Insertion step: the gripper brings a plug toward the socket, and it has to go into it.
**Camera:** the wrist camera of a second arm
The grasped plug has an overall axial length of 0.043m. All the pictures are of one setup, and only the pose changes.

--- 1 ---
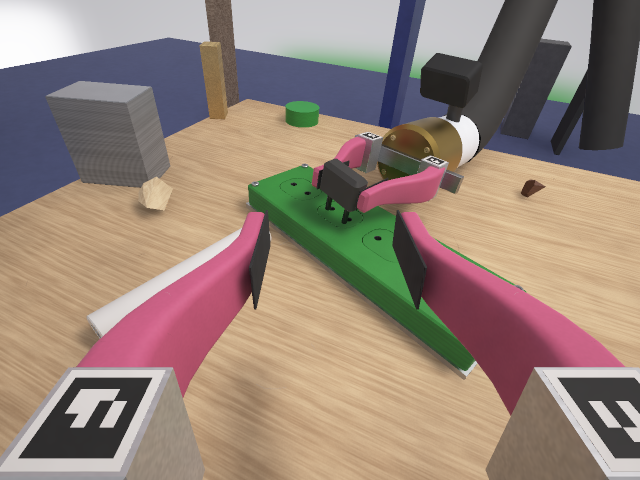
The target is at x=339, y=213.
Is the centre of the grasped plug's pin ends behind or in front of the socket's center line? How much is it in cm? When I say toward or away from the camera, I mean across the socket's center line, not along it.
0.6 cm in front
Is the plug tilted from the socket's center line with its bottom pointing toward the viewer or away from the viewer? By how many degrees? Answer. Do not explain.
5° away

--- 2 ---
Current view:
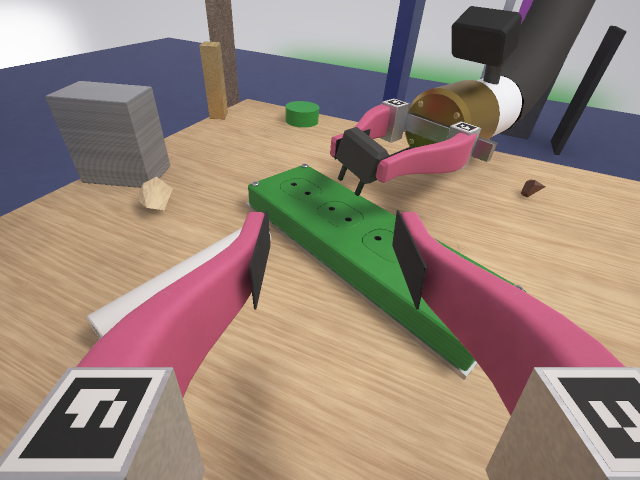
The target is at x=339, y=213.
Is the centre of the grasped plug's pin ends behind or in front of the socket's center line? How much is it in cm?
0.5 cm behind
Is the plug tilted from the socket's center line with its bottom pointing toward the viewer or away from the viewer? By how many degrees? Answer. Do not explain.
9° away

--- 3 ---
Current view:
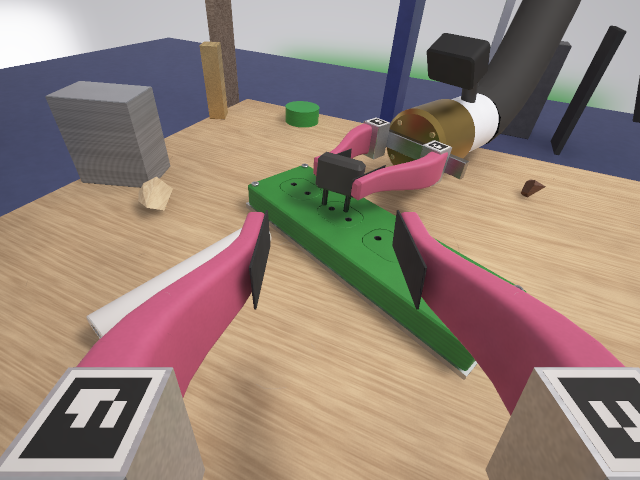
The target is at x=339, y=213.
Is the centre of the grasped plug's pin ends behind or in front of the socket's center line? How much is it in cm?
0.4 cm behind
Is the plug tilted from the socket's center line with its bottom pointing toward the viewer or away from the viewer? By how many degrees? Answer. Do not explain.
2° toward

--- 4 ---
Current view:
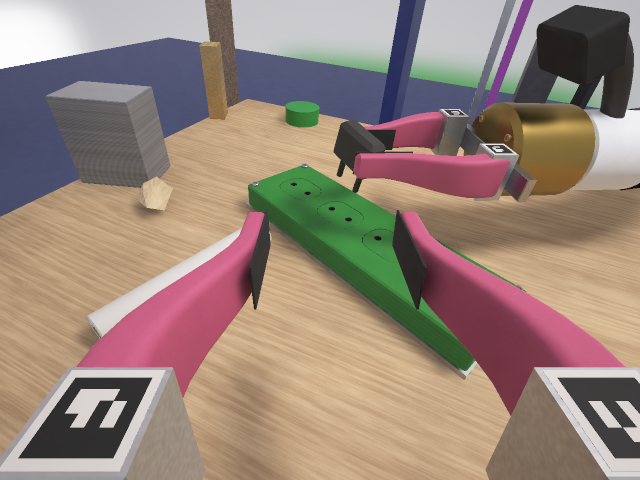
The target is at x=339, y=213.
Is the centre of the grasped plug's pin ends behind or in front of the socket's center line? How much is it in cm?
0.4 cm in front
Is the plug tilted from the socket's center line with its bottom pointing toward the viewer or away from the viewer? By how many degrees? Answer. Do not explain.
9° away

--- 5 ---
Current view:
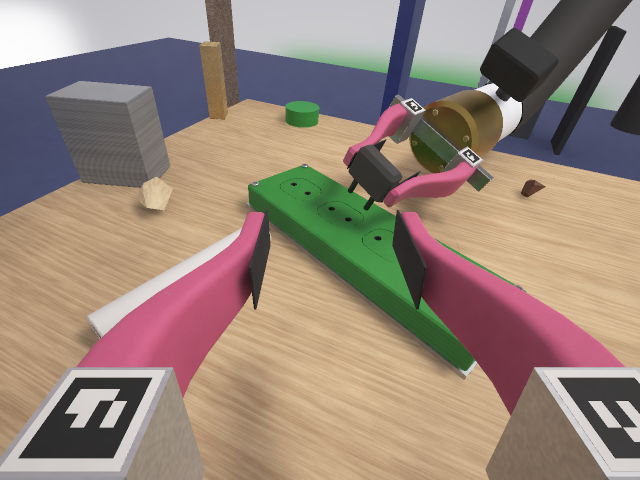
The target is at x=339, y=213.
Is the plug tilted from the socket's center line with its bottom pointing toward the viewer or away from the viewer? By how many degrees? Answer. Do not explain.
14° away

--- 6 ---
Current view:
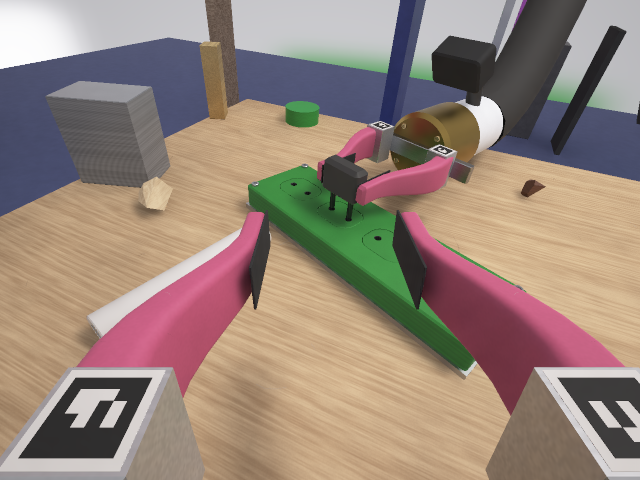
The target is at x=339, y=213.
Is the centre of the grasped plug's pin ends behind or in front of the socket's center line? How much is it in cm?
0.0 cm
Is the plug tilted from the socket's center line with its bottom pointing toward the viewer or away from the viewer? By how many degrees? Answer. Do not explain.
0°

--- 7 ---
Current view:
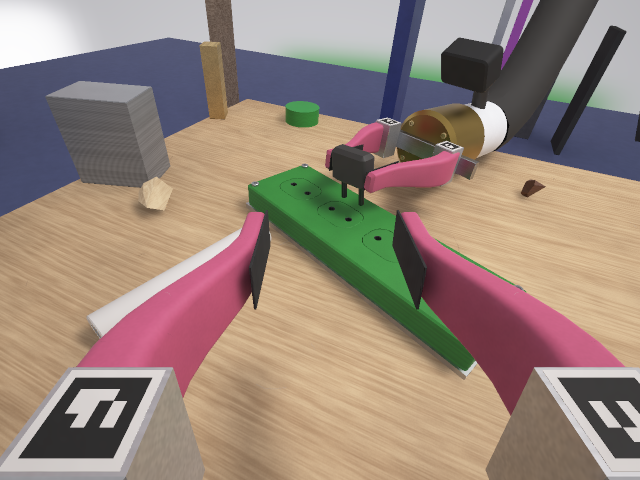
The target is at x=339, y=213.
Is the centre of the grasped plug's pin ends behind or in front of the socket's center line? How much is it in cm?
1.1 cm behind
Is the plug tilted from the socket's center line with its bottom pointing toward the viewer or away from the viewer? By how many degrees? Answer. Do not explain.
3° toward

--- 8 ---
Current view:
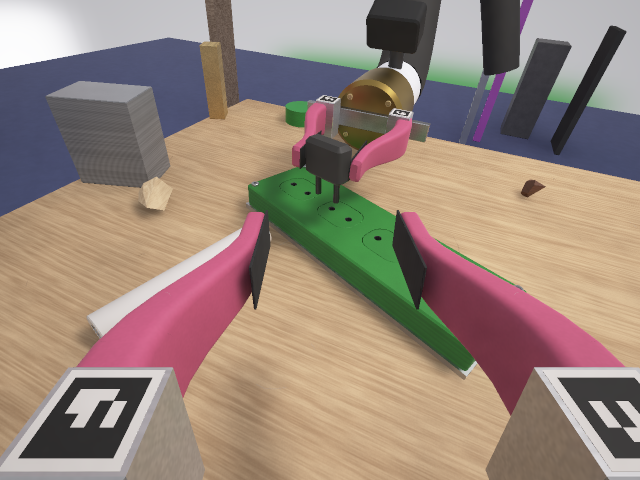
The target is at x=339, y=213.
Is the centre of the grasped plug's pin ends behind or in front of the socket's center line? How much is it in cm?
1.3 cm in front
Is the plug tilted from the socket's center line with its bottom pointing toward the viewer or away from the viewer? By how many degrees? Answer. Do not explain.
4° toward
